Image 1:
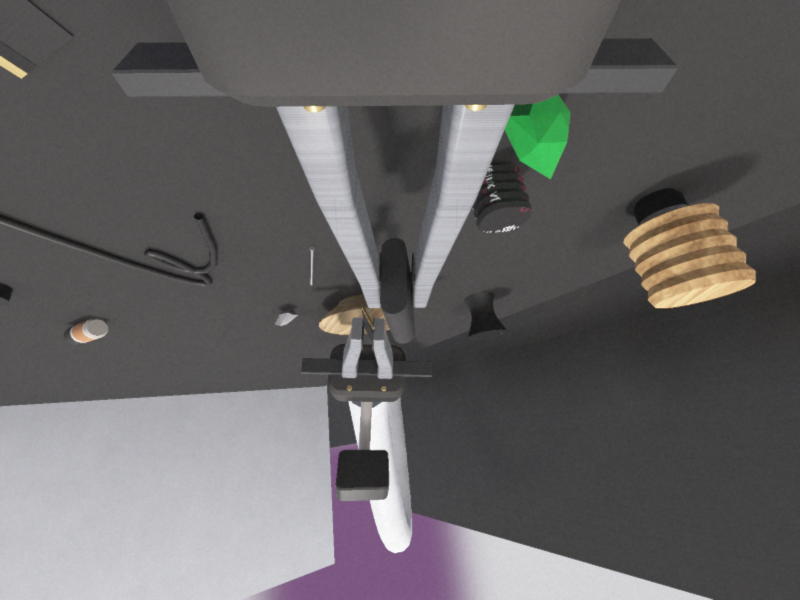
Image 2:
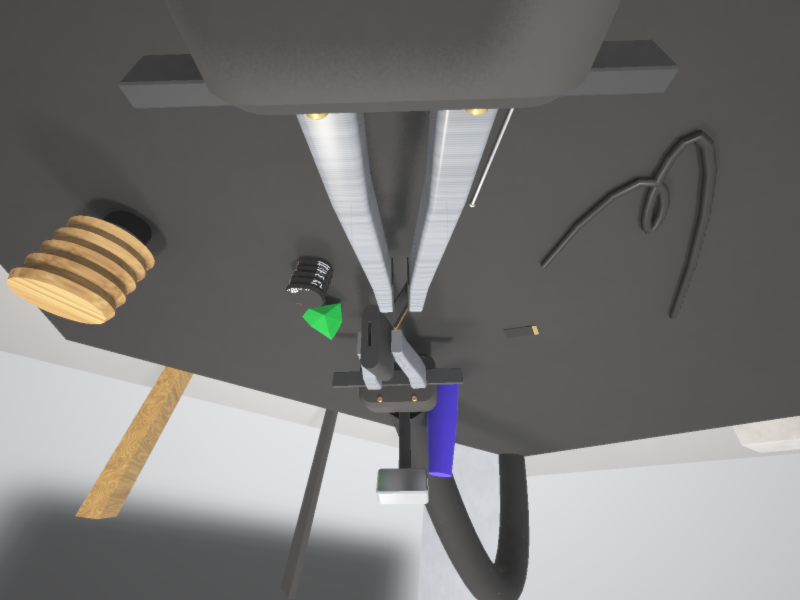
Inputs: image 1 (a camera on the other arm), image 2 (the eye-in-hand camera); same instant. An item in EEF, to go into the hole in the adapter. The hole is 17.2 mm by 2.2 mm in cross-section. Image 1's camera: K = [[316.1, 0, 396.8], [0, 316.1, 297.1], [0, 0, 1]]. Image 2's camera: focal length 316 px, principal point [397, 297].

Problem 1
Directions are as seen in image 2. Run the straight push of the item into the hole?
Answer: No. Tilt the item's tail end 13.2° left and 3.9° down in the image, pivoting on its tip. Turn it 27.4° counterclockwise, as seen from its tail end. Shift the item 24.8 mm left and 1.7 mm down in the image. Then guide it straight in.

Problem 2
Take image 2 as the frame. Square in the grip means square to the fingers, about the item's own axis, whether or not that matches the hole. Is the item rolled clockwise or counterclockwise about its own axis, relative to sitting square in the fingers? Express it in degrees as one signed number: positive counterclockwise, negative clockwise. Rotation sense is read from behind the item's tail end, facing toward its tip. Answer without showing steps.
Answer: -28.3
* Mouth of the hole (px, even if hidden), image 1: [404, 306]
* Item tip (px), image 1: [368, 316]
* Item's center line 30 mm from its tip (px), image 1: [368, 332]
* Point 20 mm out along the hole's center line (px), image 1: [408, 320]
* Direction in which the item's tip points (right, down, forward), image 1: [0.09, -0.45, -0.89]
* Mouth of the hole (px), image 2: [369, 333]
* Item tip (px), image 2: [401, 319]
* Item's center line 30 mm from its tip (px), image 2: [400, 294]
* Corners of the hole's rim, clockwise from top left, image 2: [368, 321], [371, 321], [370, 345], [367, 345]
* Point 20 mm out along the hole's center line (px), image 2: [358, 321]
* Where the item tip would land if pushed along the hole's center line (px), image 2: [405, 327]
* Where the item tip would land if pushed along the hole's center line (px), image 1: [363, 306]
